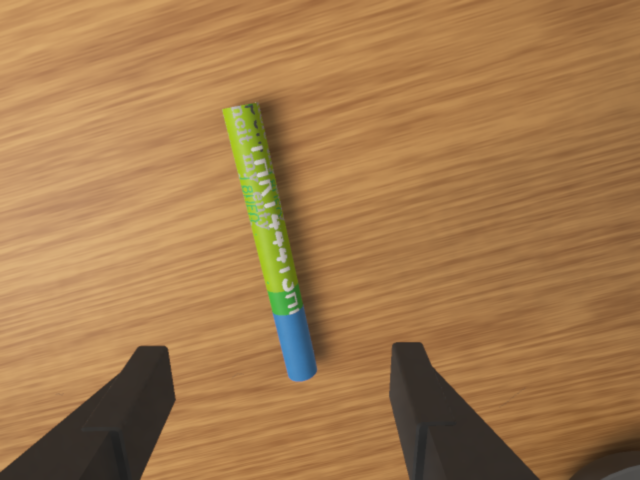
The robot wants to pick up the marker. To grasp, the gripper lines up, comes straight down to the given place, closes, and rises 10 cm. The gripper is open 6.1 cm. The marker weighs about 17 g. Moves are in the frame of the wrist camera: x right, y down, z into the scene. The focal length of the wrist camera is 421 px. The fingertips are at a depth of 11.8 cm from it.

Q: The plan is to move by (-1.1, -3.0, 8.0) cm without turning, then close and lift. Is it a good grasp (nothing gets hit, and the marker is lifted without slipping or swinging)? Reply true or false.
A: false

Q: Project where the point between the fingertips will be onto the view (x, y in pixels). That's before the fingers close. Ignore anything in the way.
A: (273, 254)

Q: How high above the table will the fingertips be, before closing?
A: 1.5 cm

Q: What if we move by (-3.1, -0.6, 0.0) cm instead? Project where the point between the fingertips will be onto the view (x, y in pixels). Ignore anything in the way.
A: (169, 352)

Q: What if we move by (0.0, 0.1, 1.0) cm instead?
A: (284, 366)
